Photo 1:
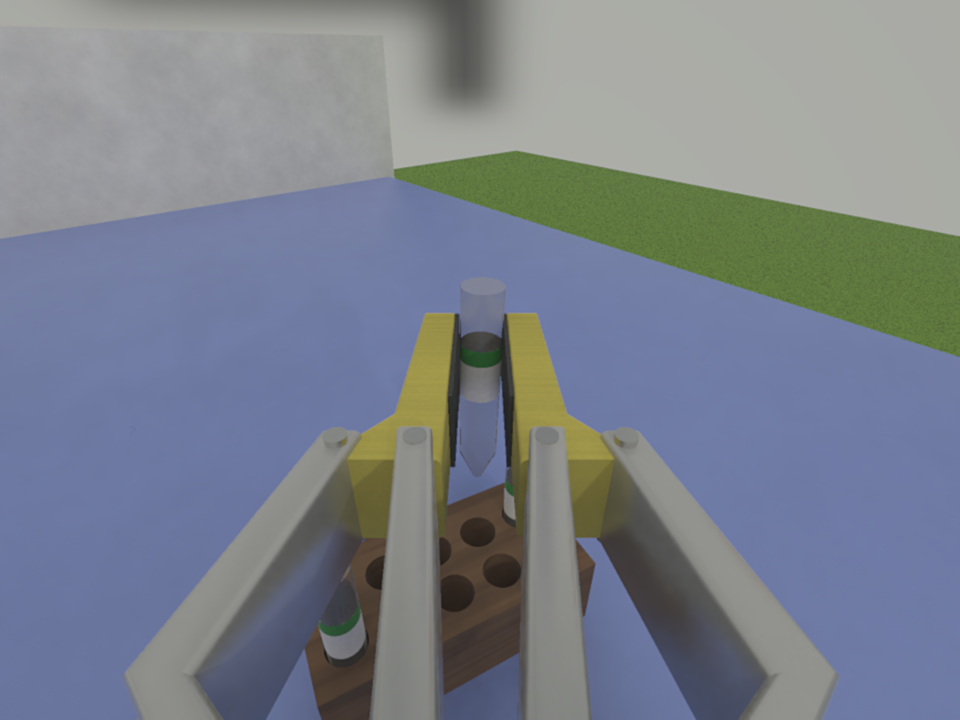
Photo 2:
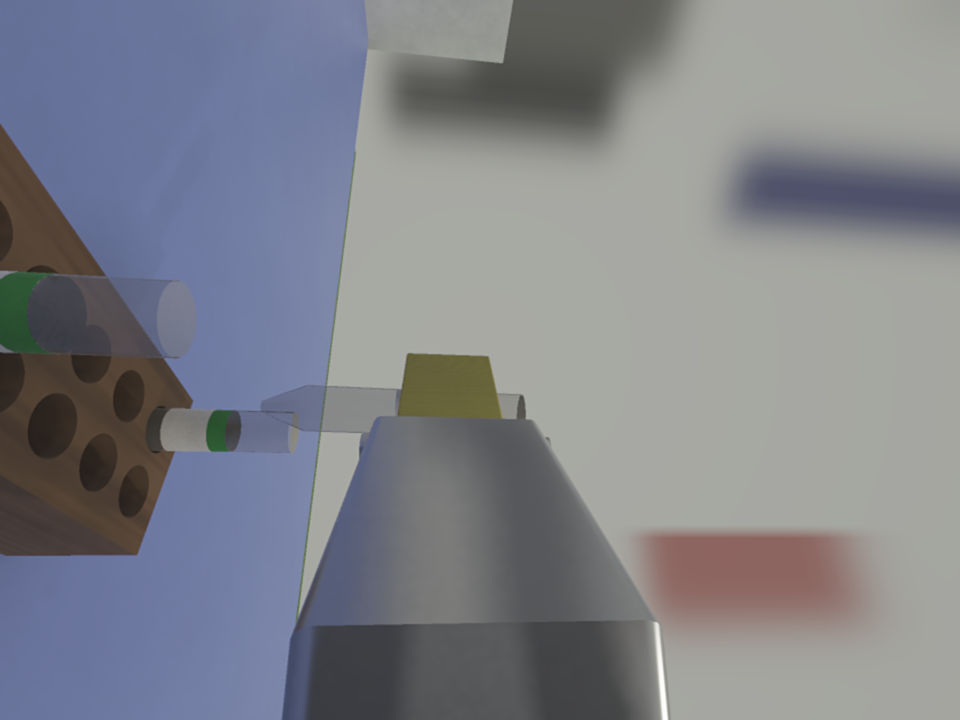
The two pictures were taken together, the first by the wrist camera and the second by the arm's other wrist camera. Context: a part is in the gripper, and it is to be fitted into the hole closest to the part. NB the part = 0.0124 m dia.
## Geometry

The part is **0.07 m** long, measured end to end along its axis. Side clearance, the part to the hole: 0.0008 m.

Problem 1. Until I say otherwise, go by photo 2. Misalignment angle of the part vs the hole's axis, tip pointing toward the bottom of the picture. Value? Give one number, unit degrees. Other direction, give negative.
-1
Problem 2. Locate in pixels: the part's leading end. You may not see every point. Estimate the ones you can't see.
(262, 406)
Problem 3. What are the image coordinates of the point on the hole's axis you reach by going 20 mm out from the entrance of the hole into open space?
(208, 398)
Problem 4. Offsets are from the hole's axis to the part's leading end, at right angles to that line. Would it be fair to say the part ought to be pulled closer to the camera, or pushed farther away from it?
pushed
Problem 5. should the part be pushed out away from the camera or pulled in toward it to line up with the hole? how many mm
pushed out away from the camera, 3 mm
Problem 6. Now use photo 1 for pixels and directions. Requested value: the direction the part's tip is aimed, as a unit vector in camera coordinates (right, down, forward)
[-0.03, 0.86, 0.51]
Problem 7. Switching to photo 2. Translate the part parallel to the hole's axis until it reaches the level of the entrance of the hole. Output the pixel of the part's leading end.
(121, 402)
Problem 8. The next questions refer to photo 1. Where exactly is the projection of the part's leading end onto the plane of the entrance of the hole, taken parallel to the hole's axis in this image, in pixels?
(476, 539)
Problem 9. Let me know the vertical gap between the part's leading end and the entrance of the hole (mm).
35
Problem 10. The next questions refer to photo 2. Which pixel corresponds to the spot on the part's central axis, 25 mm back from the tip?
(358, 410)
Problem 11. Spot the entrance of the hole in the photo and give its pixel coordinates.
(129, 396)
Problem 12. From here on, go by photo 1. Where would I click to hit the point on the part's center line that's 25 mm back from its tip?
(478, 416)
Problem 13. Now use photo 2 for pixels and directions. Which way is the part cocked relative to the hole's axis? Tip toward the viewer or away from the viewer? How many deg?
1° toward
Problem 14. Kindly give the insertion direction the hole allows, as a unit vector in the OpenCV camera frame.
[-0.99, -0.04, -0.10]
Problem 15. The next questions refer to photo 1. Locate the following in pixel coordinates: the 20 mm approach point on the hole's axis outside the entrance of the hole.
(478, 495)
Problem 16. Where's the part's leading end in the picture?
(477, 473)
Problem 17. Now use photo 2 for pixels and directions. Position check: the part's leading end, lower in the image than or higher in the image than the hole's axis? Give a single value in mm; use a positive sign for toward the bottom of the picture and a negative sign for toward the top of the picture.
2
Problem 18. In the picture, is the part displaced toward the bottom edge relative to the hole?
Yes
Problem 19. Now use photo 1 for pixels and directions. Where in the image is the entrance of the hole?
(477, 531)
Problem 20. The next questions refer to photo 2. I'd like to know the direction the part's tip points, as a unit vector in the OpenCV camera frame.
[-0.99, -0.05, -0.12]
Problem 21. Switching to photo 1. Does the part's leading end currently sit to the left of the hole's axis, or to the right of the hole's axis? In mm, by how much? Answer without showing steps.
0 mm
